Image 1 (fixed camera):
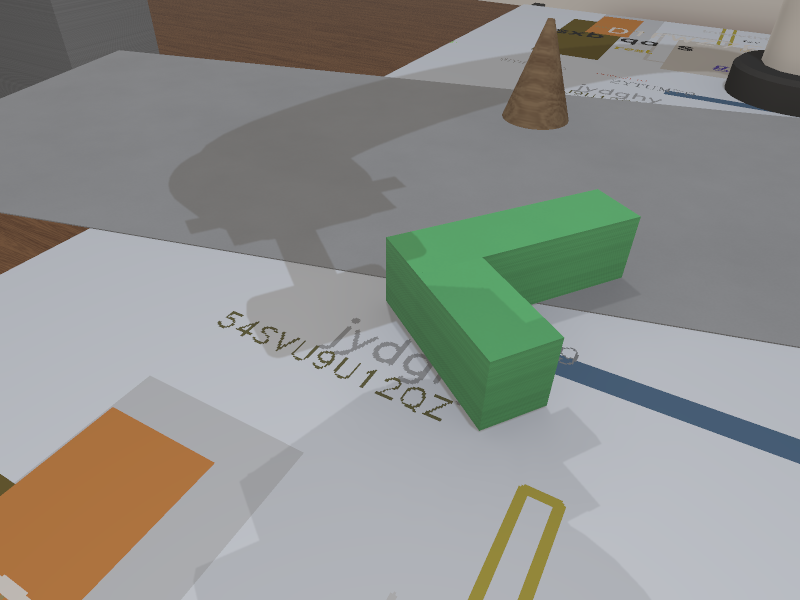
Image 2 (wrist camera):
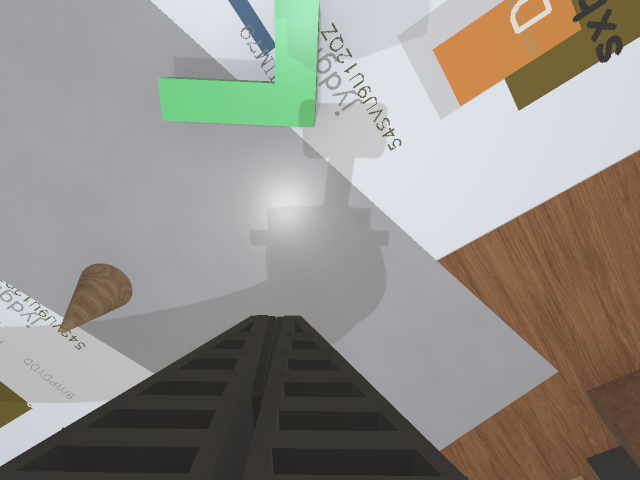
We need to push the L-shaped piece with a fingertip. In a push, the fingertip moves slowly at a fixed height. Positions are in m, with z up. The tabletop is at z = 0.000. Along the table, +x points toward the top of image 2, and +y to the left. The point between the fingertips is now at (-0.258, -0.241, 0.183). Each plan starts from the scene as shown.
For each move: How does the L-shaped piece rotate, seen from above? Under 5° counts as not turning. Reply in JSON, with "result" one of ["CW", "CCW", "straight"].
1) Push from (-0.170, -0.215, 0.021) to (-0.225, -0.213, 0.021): {"result": "straight"}
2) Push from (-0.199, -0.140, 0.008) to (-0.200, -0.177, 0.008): {"result": "straight"}
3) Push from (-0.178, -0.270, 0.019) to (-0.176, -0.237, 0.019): {"result": "CCW"}
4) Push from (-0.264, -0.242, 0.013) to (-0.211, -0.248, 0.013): {"result": "CCW"}
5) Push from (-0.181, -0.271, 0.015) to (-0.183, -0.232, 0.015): {"result": "CCW"}
